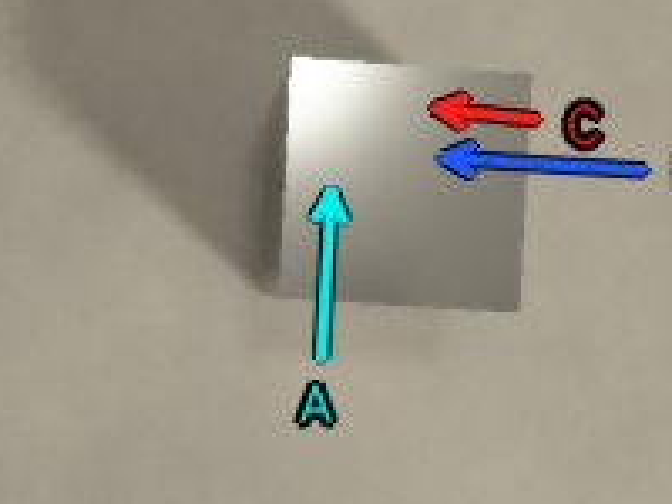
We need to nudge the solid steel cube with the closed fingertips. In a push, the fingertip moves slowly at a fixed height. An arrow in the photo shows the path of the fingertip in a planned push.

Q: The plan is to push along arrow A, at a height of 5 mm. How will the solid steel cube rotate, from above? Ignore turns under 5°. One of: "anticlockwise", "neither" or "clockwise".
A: clockwise
